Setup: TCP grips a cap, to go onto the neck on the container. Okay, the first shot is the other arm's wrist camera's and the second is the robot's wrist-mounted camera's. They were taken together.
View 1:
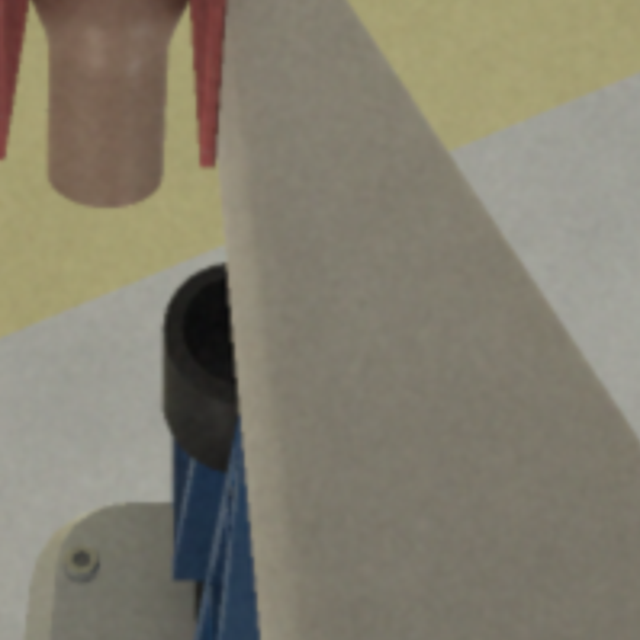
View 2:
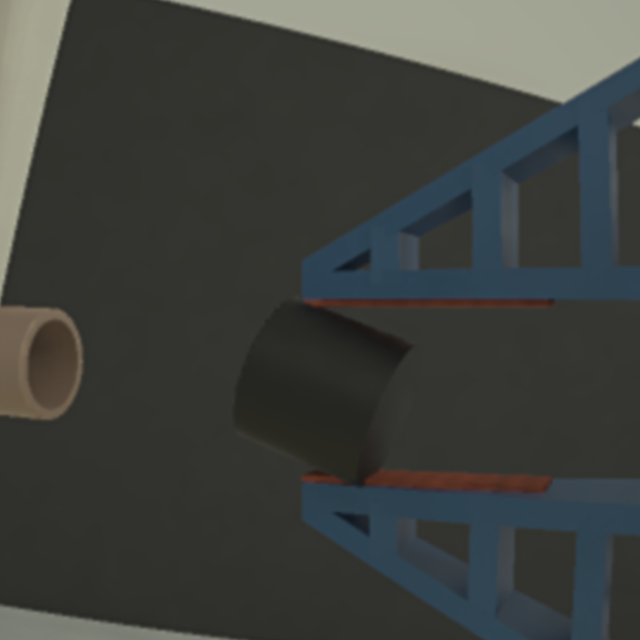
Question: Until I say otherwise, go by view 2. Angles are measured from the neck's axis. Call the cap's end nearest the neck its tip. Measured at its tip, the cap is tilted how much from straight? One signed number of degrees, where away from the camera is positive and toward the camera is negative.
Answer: -3°

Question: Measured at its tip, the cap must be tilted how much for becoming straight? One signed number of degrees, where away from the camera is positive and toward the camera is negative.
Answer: +3°

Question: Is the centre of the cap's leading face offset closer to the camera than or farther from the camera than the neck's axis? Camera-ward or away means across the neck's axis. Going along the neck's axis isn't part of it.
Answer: farther

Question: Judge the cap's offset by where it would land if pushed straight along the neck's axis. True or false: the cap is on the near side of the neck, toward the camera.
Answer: False

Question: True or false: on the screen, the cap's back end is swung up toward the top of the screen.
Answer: False

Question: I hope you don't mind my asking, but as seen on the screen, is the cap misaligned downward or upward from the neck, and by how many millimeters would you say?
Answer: Upward, 1.5 mm

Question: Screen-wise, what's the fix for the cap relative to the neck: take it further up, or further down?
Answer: Take it further down on the screen.
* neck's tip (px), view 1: (105, 174)
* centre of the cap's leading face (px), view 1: (241, 328)
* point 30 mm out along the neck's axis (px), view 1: (98, 406)
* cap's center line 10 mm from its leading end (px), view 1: (236, 378)
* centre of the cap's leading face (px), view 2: (268, 366)
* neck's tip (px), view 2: (53, 364)
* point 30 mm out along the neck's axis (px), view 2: (319, 384)
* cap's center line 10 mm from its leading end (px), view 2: (349, 400)
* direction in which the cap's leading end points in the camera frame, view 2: [-0.87, -0.35, 0.35]
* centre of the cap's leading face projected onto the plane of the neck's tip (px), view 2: (124, 356)
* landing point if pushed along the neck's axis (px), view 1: (251, 181)

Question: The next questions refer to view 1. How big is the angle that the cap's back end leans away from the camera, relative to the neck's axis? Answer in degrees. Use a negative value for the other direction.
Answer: 18

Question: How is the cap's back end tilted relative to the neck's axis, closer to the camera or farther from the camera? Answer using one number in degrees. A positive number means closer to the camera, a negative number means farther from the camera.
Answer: -18
